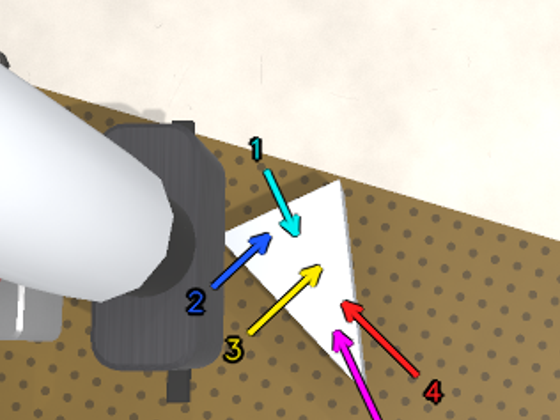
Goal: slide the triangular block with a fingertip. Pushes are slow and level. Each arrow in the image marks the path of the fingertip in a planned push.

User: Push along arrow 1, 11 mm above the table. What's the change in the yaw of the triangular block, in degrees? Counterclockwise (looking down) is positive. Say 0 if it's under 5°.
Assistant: 0

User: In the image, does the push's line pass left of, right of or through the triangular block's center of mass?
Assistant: Through it

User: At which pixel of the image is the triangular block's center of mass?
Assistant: (310, 272)

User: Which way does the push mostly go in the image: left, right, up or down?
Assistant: down

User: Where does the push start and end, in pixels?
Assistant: From (267, 171) to (295, 233)
